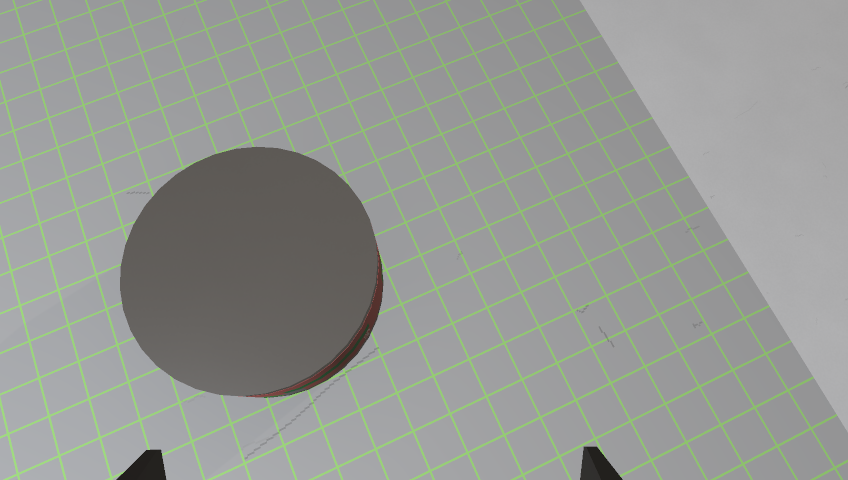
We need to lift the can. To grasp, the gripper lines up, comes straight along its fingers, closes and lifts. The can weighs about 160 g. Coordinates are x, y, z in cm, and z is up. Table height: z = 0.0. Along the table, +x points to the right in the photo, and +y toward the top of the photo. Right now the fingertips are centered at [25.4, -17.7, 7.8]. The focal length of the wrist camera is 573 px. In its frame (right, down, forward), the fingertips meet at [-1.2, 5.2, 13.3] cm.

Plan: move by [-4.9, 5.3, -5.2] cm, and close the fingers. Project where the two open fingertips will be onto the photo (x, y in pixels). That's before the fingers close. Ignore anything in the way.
[104, 285] and [387, 284]

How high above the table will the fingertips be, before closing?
2.6 cm

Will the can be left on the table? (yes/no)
no
